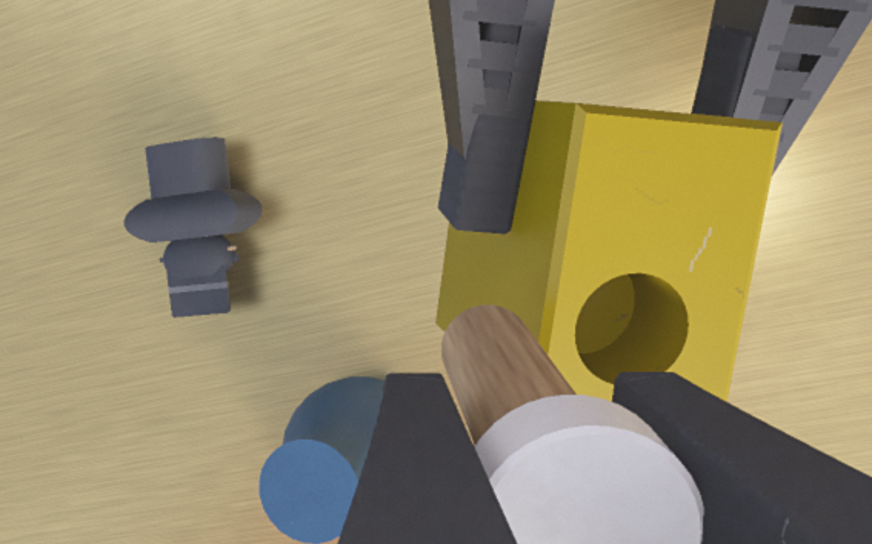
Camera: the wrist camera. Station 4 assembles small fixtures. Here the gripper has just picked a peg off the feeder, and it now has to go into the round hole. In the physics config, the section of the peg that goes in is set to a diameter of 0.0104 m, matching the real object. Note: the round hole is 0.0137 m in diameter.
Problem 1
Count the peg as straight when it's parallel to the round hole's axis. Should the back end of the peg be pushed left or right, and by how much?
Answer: Right, 7°
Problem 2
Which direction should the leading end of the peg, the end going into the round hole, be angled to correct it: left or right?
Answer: left
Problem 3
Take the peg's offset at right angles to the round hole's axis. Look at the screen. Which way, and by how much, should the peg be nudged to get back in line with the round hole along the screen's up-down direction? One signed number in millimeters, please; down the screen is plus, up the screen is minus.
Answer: -1.8 mm
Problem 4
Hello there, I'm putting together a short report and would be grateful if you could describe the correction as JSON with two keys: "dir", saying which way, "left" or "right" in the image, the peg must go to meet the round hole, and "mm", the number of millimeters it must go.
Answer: {"dir": "right", "mm": 17.6}
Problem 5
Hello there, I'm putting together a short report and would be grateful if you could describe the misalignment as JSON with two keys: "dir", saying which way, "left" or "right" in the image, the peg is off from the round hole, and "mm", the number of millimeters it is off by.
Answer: {"dir": "left", "mm": 17.6}
